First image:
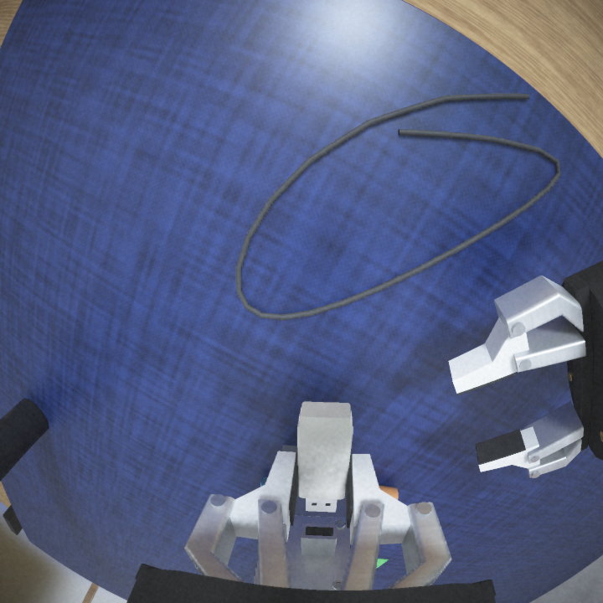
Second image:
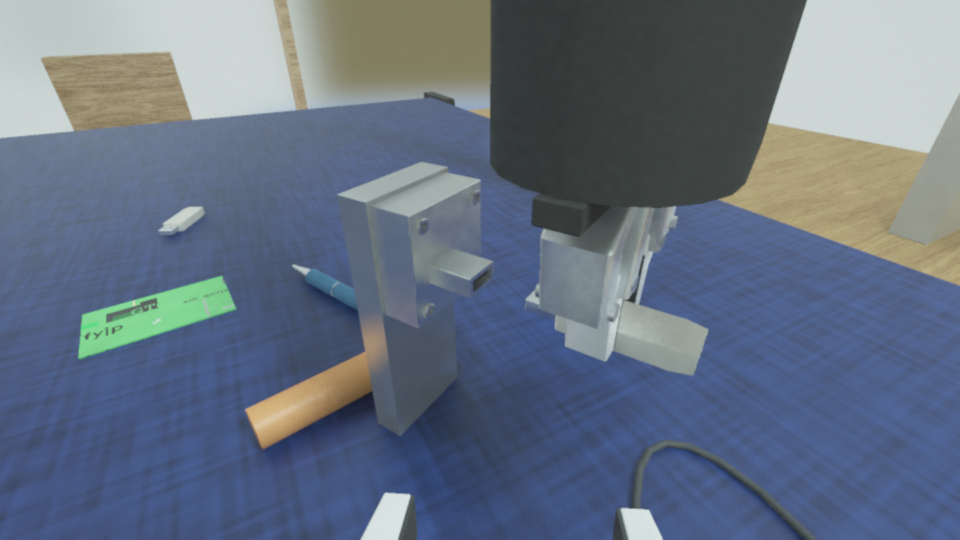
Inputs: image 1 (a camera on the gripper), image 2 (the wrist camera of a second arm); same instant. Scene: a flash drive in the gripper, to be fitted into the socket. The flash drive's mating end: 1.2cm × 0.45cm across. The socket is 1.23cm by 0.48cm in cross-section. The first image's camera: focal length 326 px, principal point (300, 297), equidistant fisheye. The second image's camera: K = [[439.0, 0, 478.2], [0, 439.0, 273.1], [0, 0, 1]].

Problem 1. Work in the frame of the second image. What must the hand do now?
It's lined up and straight, so slide it straight in.
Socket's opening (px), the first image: (319, 531)
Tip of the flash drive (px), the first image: (320, 507)
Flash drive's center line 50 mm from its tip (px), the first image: (325, 417)
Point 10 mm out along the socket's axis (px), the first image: (320, 520)
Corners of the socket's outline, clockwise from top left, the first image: (306, 526), (333, 527), (333, 536), (305, 534)
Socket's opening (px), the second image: (482, 279)
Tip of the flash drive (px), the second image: (533, 296)
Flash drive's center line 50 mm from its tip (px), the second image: (688, 347)
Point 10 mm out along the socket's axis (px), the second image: (506, 287)
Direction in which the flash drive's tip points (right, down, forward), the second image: [-0.83, -0.27, 0.48]
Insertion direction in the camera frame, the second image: [-0.84, -0.27, 0.48]
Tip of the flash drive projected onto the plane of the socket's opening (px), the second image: (482, 279)
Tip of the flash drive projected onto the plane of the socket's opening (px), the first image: (319, 531)
